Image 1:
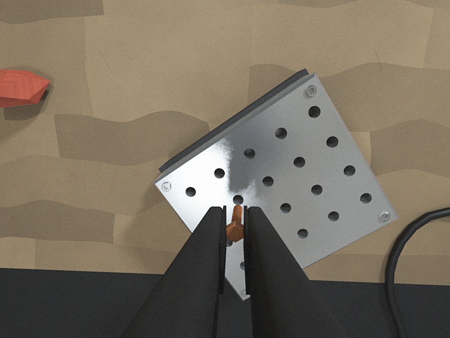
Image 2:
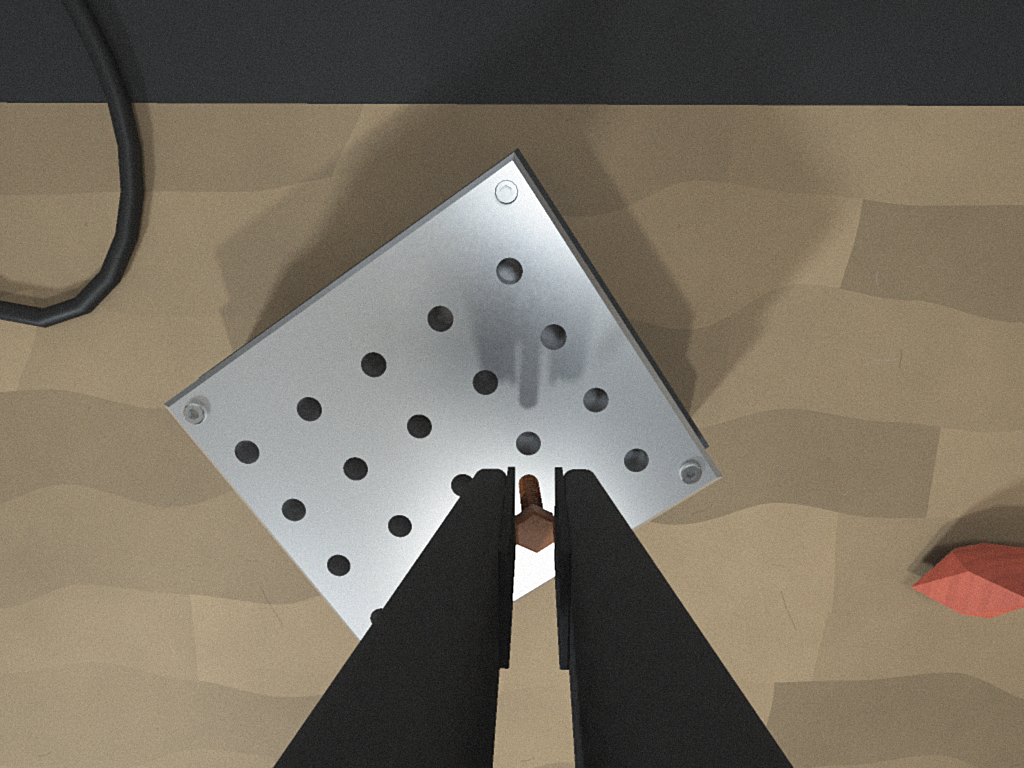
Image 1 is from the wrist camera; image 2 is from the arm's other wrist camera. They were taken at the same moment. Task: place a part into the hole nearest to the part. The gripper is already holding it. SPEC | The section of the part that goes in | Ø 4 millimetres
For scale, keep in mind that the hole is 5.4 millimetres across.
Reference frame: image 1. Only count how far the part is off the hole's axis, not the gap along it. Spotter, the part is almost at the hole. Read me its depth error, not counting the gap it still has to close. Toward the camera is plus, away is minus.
+2 mm
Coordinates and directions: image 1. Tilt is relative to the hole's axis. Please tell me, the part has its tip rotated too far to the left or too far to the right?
Too far to the right.
